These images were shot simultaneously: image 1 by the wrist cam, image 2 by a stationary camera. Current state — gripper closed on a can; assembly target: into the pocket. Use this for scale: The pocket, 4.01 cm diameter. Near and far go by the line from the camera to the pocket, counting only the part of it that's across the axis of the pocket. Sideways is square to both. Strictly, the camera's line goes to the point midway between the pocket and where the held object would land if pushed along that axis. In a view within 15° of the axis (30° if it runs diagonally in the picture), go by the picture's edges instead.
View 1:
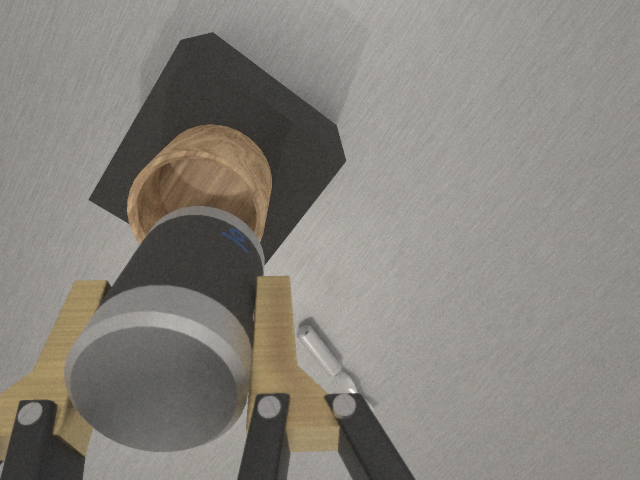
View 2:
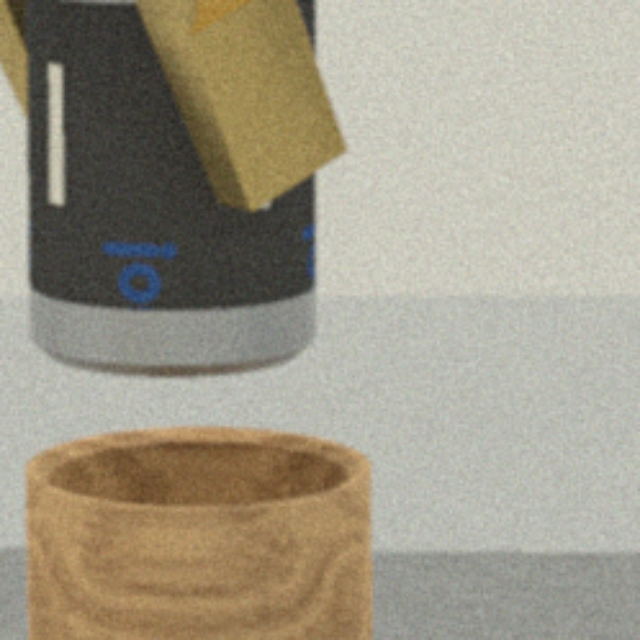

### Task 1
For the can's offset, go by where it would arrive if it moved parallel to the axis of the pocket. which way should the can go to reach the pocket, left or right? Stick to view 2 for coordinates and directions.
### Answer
right
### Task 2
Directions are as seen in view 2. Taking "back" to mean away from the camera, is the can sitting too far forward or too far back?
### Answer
too far forward
